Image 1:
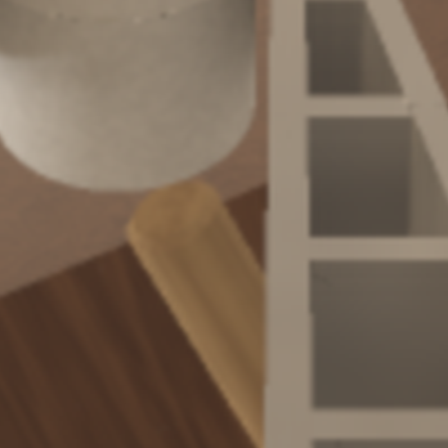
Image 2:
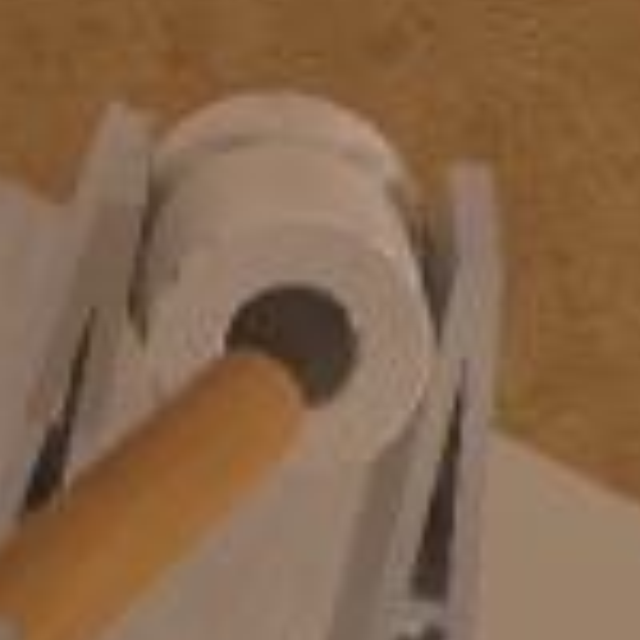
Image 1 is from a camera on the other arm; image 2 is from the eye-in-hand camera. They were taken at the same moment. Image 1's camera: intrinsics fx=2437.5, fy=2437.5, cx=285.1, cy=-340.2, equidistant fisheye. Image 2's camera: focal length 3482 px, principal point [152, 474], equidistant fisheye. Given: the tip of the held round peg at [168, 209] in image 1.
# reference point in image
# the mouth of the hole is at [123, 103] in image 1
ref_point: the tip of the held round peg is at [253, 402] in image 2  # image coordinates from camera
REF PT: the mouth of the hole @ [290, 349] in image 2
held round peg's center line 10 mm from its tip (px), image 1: [225, 304]
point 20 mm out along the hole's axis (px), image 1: [135, 301]
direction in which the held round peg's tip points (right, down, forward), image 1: [-0.39, -0.82, -0.43]
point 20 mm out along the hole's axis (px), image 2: [310, 464]
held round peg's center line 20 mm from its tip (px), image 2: [126, 518]
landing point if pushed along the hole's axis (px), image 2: [246, 347]
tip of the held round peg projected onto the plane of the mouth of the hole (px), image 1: [164, 107]
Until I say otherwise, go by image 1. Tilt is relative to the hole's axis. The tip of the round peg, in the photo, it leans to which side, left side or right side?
left
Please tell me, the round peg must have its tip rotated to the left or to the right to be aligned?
To the right.
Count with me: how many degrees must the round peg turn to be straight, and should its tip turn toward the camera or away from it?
6.1 degrees, toward the camera.
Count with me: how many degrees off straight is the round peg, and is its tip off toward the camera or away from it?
6.1 degrees, away from the camera.
